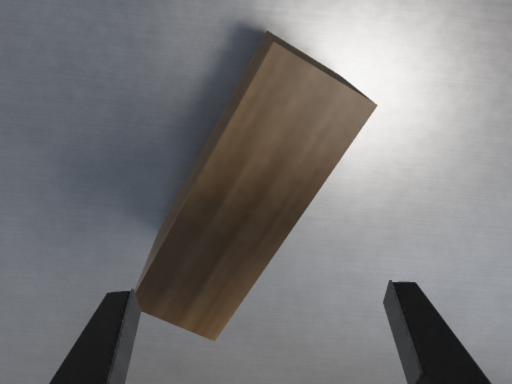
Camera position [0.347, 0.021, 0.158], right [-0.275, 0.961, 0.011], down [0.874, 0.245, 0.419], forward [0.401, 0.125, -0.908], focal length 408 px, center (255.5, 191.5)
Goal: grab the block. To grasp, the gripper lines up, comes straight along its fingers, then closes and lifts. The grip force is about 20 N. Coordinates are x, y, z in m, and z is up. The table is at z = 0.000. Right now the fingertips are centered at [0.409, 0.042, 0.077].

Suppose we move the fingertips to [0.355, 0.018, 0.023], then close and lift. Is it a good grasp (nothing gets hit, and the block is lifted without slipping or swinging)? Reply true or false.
false
